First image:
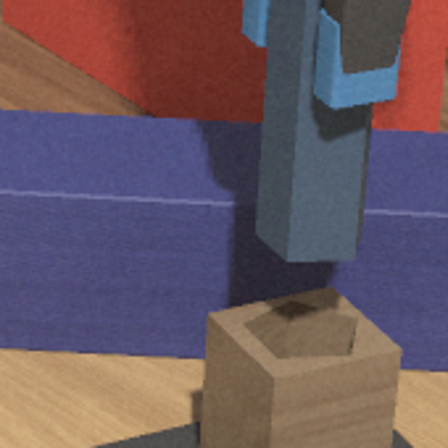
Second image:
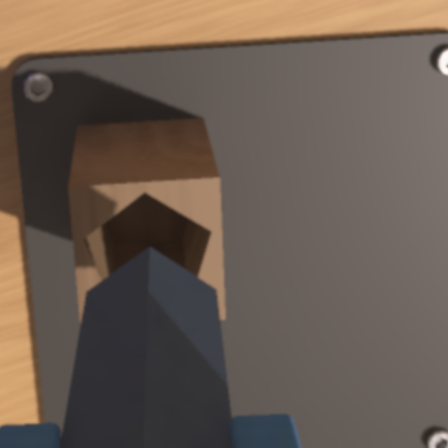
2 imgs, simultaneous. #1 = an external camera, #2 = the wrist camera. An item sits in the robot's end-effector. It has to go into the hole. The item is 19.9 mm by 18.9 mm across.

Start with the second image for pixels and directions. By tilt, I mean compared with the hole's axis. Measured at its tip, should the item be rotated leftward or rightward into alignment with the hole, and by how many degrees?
Leftward, 2.3°

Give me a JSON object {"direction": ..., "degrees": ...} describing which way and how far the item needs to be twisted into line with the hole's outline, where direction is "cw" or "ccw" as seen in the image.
{"direction": "ccw", "degrees": 1.6}

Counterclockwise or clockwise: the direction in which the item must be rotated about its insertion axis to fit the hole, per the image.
counterclockwise
